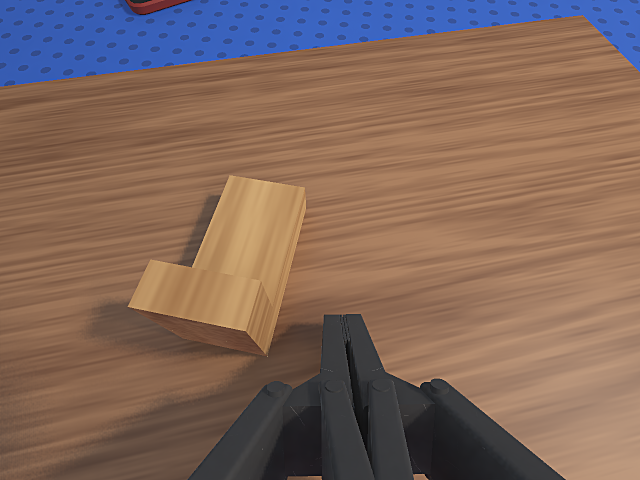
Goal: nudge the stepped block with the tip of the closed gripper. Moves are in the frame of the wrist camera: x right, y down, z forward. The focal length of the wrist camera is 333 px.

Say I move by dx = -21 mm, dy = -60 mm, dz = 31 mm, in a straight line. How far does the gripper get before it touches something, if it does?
About 25 mm
